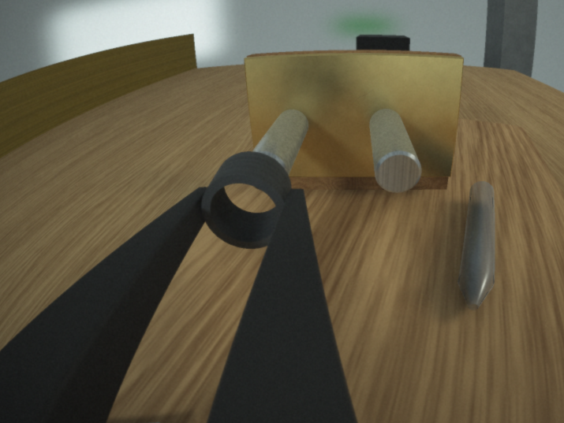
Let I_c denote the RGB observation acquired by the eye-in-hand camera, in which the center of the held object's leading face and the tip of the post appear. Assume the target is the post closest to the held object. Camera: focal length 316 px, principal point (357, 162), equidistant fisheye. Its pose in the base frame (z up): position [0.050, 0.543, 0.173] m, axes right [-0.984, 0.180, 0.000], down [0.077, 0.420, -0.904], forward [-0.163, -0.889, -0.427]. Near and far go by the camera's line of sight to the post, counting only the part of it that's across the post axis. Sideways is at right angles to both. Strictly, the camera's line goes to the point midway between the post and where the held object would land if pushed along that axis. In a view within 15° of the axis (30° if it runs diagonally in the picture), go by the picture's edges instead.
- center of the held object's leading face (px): (253, 187)
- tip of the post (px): (264, 173)
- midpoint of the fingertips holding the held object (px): (251, 196)
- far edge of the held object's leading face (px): (238, 214)
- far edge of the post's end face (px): (256, 188)
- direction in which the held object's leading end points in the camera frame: [-0.11, -0.42, 0.90]
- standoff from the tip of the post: 6.2 mm
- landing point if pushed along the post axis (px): (257, 179)
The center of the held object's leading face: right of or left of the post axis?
left
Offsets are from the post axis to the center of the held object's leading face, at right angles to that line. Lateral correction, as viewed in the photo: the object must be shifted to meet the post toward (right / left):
Right
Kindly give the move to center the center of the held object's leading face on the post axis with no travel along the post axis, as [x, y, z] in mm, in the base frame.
[-3.1, 0.6, 2.5]
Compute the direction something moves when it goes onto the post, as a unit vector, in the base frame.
[-0.18, -0.98, 0.00]
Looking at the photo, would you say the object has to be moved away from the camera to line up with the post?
No
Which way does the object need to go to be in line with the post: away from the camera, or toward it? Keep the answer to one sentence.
It needs to go toward the camera.
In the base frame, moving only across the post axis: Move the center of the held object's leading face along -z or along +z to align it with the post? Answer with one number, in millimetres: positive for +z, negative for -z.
2.5
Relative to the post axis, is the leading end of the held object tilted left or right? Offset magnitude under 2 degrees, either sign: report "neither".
left
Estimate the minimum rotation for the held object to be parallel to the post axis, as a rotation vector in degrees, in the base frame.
[0, 0, -6]
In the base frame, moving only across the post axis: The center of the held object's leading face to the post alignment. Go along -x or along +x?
-x
